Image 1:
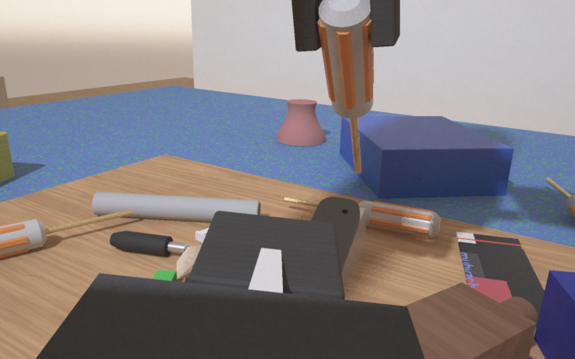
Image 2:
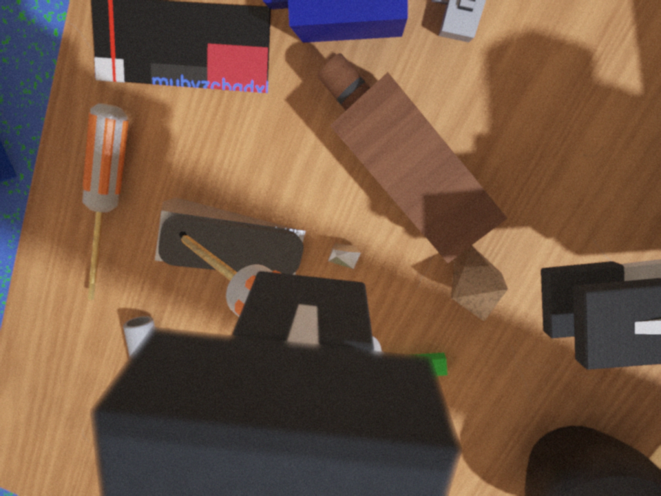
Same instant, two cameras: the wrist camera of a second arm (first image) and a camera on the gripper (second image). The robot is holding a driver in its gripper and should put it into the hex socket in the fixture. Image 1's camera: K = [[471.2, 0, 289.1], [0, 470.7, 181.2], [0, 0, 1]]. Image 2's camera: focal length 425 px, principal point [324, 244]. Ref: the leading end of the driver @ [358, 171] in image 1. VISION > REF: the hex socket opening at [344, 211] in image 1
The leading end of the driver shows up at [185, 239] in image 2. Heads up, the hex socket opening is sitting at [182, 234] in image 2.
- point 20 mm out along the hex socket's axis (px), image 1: [342, 182]
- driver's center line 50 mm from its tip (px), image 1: [352, 106]
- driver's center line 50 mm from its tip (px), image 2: [246, 286]
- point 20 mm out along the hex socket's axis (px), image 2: [183, 250]
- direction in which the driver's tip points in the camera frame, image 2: [-0.60, -0.28, 0.75]
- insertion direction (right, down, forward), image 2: [-0.30, -0.34, 0.89]
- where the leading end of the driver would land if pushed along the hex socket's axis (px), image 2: [184, 217]
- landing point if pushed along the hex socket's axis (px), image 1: [360, 213]

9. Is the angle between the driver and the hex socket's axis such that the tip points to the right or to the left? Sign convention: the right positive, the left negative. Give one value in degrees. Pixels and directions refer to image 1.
1

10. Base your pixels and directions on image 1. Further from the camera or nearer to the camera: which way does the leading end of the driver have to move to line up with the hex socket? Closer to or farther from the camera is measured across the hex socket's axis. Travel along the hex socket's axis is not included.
further

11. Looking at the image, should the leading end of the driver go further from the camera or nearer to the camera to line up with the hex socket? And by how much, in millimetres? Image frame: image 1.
further, 2 mm

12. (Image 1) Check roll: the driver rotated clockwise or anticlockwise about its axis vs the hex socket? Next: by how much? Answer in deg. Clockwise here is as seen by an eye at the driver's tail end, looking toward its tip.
Hard to tell from this view: probably between 9° clockwise and 24° anticlockwise. I'd look again from closer, or from another side.

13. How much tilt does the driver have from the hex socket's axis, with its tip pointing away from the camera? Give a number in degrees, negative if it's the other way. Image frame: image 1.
19

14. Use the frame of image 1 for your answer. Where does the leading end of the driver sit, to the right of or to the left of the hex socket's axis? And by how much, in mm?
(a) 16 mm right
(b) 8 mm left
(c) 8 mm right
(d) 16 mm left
c

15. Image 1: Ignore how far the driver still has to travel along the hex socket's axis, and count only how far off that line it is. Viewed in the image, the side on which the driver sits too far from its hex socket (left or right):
Right
